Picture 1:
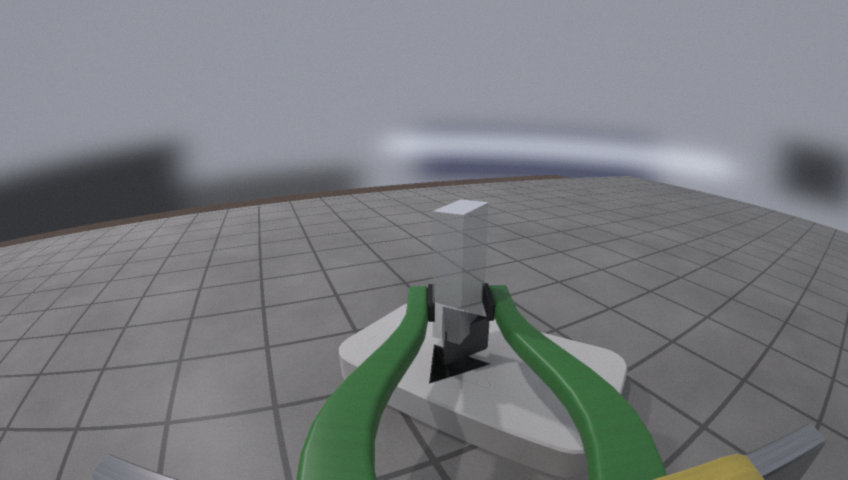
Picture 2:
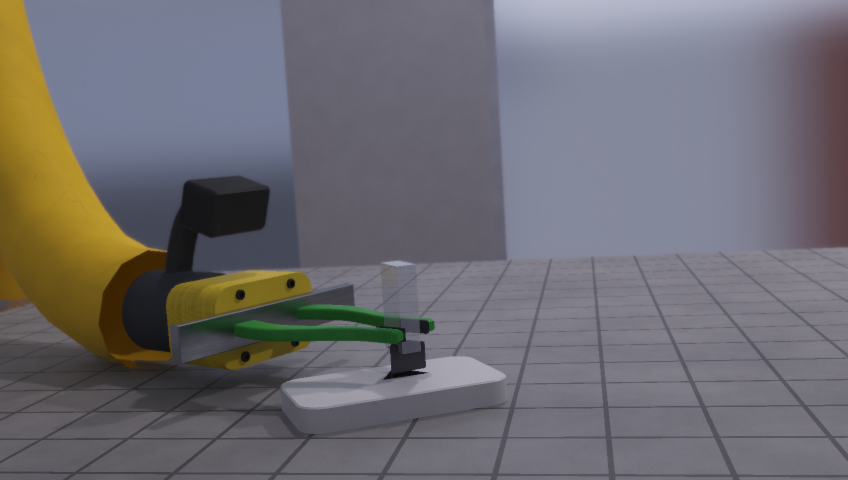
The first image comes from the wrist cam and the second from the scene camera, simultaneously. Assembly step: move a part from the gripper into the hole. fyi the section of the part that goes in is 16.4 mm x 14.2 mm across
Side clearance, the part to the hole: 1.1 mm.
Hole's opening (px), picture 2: x=402, y=373

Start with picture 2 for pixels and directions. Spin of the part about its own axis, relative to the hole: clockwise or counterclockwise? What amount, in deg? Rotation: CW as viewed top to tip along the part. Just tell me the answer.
Counterclockwise, 6 deg

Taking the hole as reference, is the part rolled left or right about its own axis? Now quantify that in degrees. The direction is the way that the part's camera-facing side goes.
Right, 6 deg
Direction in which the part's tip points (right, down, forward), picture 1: [0.01, 0.95, 0.30]
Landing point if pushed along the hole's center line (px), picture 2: x=404, y=375
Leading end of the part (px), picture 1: x=458, y=350
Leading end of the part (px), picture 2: x=404, y=368

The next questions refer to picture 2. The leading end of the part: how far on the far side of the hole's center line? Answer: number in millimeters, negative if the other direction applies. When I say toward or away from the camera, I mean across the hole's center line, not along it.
-3.7
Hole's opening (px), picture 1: x=451, y=363
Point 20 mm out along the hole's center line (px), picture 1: x=453, y=307
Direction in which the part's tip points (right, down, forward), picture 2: [0.06, 0.99, 0.10]
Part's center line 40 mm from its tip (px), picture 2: x=398, y=277
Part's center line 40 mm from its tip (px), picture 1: x=461, y=228
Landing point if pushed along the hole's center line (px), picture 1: x=457, y=357

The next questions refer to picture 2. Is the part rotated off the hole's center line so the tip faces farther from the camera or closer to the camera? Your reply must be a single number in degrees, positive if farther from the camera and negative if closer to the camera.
0
